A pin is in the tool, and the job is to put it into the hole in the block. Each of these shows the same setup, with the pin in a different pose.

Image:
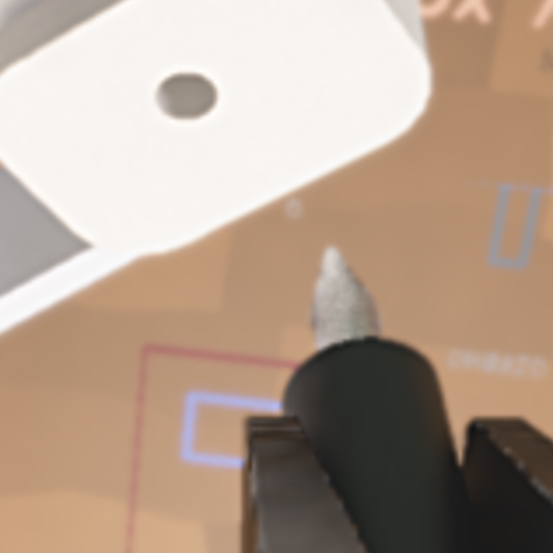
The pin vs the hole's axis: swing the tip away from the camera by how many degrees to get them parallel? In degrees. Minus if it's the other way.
-9
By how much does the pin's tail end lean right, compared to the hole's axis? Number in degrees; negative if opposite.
3

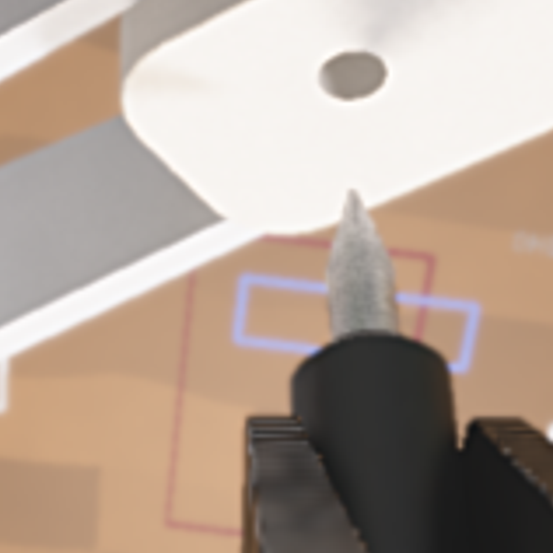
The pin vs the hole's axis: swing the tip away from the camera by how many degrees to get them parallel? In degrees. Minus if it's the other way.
0
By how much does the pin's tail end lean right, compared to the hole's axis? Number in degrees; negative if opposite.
0

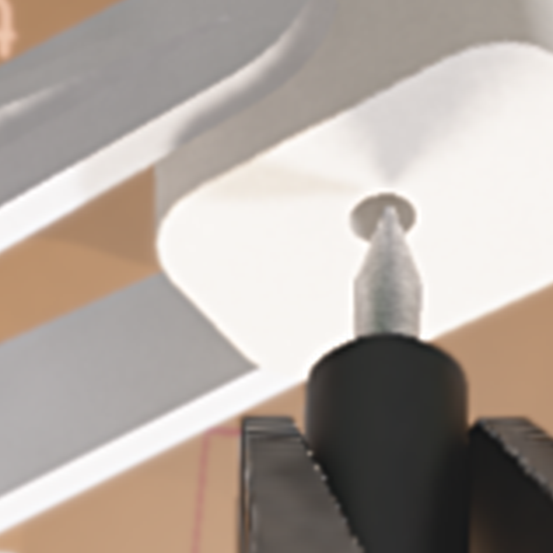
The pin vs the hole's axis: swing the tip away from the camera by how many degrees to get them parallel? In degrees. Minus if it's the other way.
2
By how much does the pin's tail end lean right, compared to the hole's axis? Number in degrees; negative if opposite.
-7

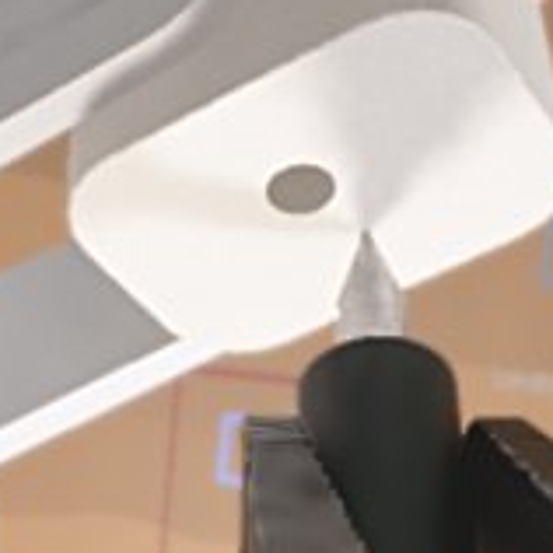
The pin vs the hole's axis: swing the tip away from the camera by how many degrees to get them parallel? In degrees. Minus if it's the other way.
-6
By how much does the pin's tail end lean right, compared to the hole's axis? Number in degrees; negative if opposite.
-2

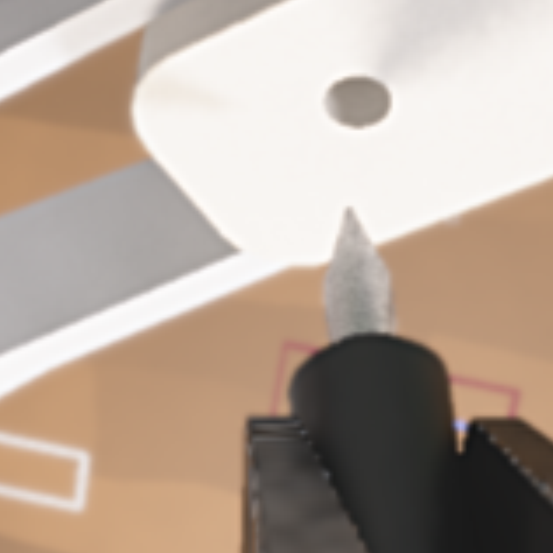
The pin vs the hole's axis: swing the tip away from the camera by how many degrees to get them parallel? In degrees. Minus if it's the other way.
1
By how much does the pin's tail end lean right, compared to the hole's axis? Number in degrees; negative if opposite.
7

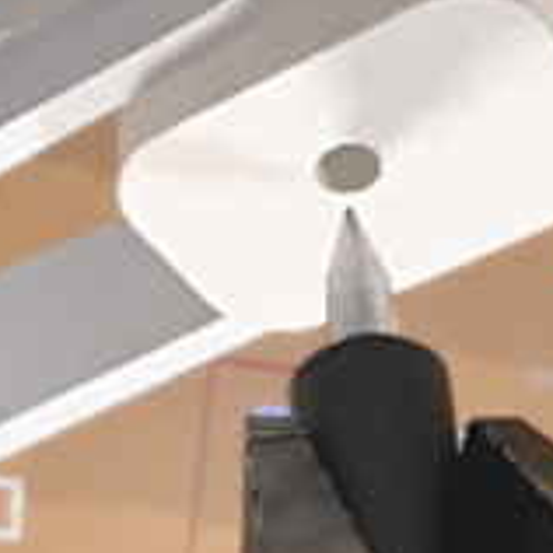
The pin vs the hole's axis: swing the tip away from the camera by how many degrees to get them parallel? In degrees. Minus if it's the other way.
0
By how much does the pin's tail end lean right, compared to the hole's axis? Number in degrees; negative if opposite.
1

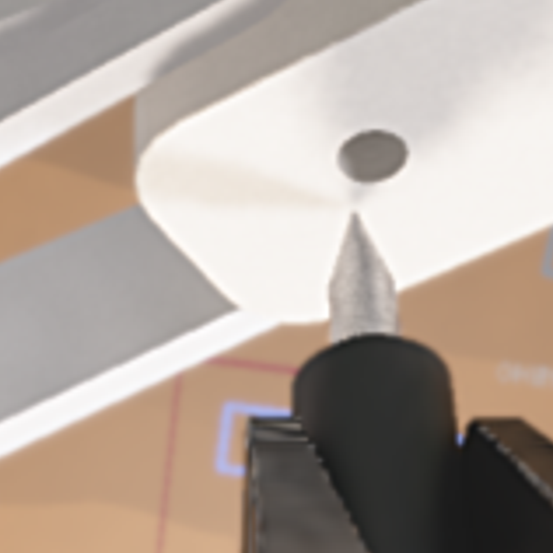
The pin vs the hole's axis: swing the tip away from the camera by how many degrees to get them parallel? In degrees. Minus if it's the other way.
-2
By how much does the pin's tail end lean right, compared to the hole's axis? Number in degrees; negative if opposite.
-1

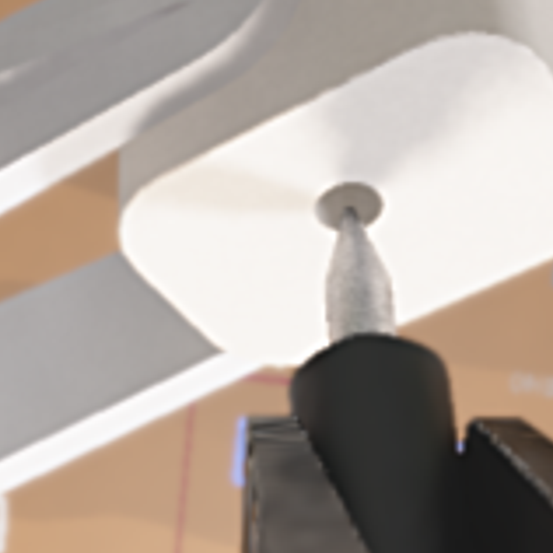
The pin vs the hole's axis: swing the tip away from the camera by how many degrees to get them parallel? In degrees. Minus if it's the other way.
0
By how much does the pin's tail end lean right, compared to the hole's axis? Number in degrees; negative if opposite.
0
